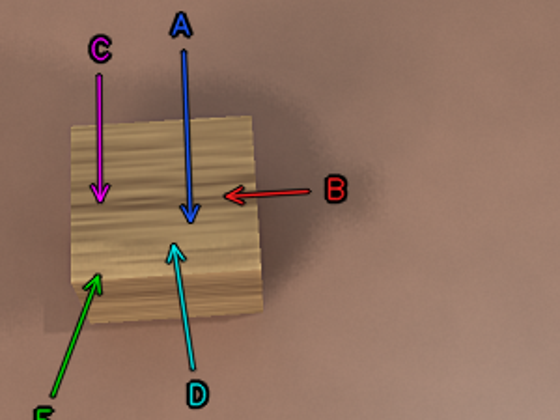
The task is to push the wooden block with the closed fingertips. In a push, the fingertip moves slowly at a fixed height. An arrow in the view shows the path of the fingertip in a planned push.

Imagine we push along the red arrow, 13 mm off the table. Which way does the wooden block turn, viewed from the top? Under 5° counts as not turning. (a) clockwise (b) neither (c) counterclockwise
c
